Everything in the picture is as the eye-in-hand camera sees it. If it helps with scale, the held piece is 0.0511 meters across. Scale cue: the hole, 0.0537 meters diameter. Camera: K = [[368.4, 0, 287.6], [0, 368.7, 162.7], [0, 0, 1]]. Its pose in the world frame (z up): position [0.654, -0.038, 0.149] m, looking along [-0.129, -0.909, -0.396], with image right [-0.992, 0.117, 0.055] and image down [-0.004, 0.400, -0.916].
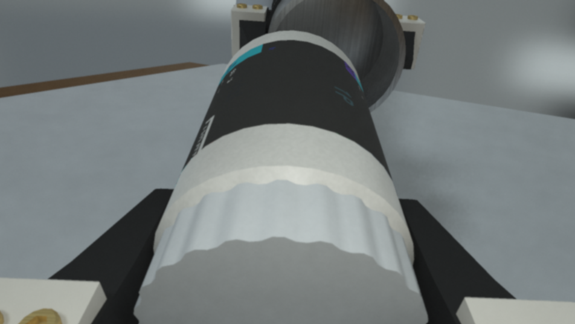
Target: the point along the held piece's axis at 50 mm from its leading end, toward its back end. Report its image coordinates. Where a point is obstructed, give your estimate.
(286, 188)
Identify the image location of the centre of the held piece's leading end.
(290, 100)
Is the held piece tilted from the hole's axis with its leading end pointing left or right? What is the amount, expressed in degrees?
Right, 1 degree
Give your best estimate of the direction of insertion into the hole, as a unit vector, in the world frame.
[-0.12, -0.98, 0.15]
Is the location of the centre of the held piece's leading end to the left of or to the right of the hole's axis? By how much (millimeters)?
Left, 18.8 mm
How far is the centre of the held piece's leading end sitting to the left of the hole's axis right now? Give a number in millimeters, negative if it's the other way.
18.8
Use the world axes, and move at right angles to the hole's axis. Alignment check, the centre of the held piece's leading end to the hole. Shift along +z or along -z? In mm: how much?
+z, 7.6 mm
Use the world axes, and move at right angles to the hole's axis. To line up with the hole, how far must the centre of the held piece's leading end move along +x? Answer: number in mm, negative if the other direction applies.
-17.3
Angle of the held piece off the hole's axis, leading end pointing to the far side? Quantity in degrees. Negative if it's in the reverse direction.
-4
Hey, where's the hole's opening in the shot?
(334, 61)
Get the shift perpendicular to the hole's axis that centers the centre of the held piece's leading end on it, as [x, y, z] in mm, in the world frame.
[-17.3, 3.3, 7.6]
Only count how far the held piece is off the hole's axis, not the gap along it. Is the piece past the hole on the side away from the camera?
Yes
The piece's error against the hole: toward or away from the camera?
Away
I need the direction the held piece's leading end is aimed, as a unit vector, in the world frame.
[-0.13, -0.97, 0.22]
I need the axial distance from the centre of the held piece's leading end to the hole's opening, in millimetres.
26.2 mm
